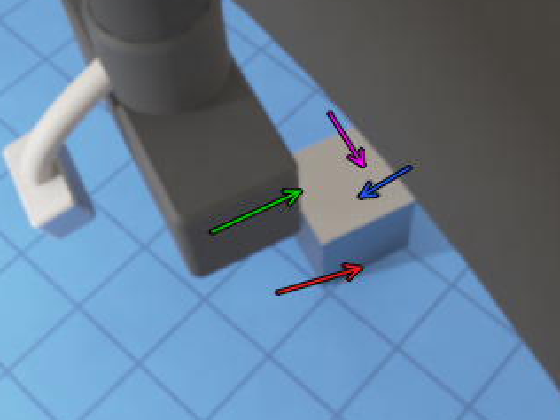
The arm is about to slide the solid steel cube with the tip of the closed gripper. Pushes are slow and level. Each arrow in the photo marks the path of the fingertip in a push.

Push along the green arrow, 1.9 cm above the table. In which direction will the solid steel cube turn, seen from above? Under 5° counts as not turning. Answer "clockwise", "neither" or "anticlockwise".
clockwise
